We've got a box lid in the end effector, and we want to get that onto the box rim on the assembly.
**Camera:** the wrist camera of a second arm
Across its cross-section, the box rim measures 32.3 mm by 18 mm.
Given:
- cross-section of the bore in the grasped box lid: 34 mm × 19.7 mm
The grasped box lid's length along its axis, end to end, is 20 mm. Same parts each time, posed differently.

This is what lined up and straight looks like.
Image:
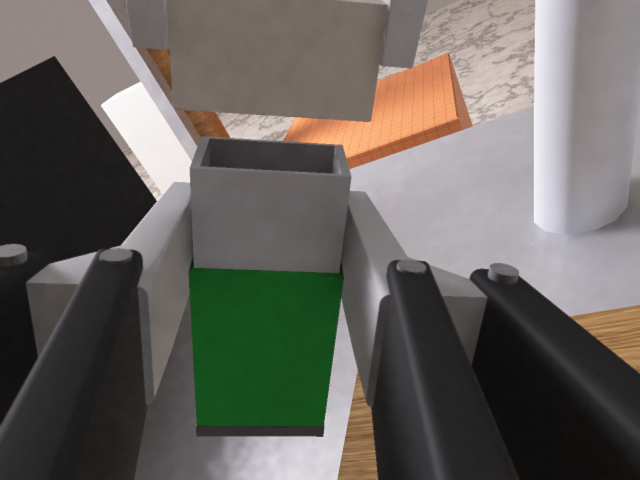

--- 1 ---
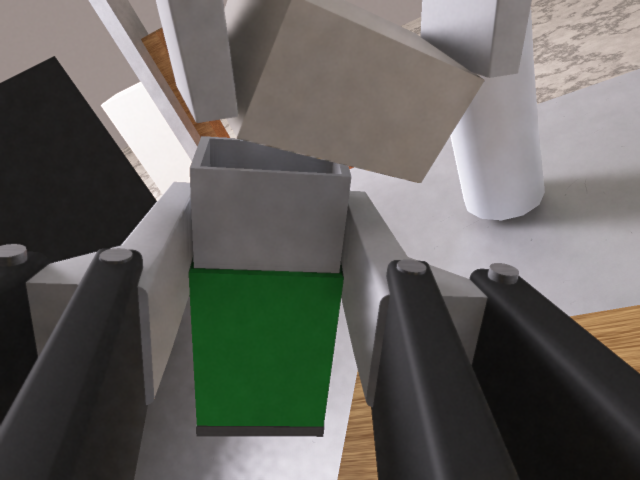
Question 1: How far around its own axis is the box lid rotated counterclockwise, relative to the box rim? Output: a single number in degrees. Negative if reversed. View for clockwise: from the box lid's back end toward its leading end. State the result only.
21

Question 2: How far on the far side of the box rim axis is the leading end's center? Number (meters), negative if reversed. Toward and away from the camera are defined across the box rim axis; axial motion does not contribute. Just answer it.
-0.0172

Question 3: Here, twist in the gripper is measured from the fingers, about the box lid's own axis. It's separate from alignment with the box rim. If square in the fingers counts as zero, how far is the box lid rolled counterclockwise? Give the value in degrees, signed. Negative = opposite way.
2

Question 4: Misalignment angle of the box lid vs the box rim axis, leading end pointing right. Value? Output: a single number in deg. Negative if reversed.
-20

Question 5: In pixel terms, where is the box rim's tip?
[272, 155]

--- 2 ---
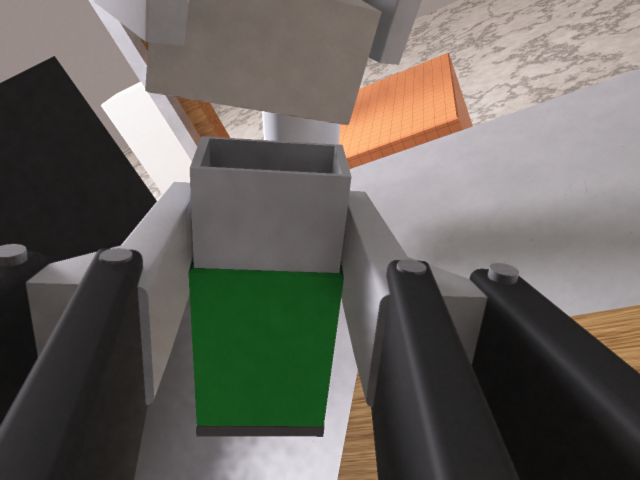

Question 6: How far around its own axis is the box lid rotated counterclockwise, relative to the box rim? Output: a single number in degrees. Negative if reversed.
10

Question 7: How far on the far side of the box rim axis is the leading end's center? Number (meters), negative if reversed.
-0.0033

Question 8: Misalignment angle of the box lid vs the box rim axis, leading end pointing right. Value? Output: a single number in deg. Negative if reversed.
-9

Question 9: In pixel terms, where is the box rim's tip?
[272, 155]

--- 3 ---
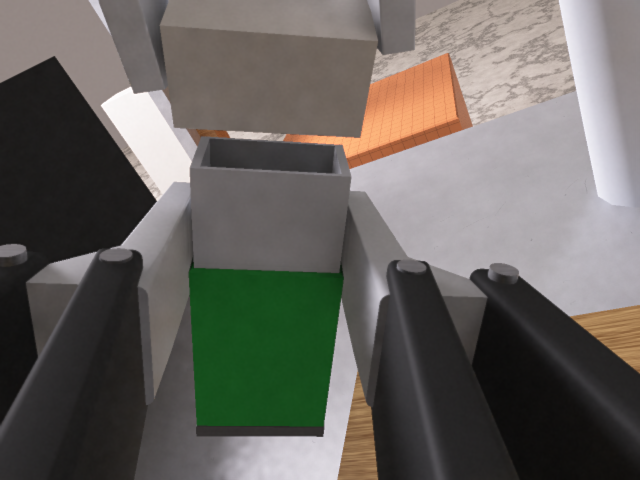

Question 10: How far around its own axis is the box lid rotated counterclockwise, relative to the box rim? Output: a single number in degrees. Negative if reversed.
0

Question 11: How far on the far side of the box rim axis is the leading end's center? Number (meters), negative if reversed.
0.0038

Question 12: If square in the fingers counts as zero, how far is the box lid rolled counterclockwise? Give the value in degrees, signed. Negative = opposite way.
-4

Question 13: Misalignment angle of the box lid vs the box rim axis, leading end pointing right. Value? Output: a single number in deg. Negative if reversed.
1

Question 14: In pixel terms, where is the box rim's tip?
[272, 155]

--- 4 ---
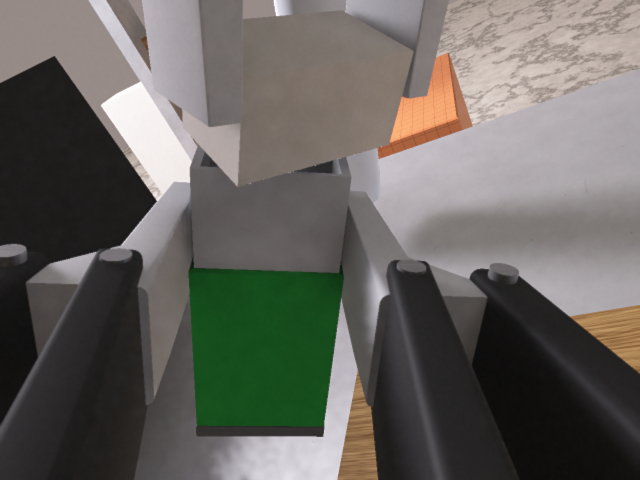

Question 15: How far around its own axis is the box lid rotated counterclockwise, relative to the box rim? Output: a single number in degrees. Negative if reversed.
34

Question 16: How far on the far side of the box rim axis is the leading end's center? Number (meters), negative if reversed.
-0.0026

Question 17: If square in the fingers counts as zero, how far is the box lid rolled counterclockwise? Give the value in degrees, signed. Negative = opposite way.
0

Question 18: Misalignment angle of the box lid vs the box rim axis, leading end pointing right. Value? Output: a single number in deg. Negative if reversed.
-3

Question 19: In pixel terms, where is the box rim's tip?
[272, 155]

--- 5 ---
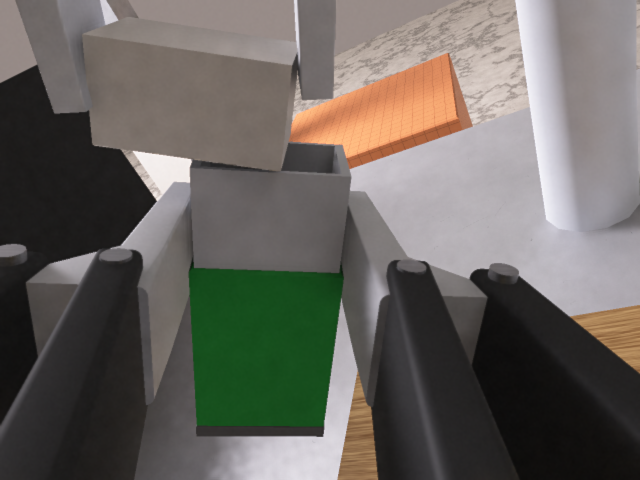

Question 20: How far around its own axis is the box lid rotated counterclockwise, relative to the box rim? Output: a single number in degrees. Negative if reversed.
-6

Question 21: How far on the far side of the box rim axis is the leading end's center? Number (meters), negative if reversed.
0.0022

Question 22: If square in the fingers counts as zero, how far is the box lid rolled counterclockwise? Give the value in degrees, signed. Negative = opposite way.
-6

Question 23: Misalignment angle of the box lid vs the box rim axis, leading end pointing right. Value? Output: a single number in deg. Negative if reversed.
-3

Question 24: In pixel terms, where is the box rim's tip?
[272, 155]

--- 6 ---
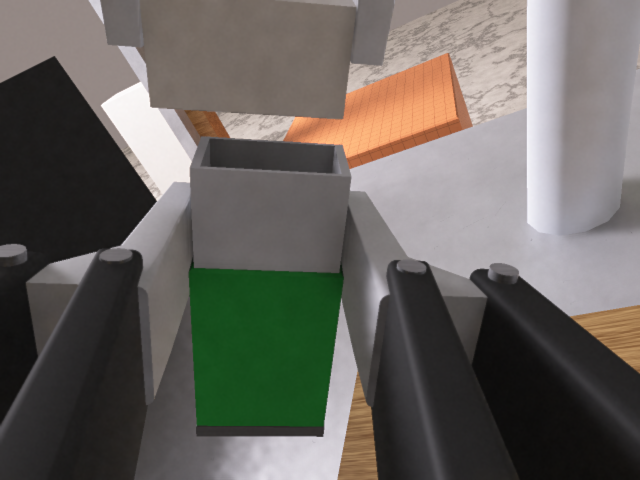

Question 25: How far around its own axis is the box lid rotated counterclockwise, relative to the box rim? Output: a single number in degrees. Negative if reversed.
0

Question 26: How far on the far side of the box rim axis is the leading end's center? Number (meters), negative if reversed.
0.0035

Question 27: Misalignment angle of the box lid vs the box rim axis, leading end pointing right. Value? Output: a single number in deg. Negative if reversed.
0

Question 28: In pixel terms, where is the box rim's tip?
[272, 155]

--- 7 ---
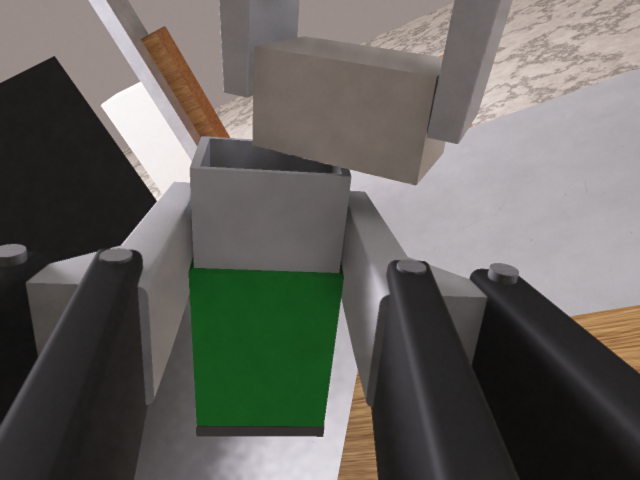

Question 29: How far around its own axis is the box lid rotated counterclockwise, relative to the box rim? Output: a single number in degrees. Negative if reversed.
-29

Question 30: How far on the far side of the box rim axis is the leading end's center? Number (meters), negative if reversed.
0.0030

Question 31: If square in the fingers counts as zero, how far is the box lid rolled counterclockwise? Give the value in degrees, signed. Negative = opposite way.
-1

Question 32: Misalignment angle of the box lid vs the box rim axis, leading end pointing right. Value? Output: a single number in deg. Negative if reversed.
0

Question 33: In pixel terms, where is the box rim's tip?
[272, 155]
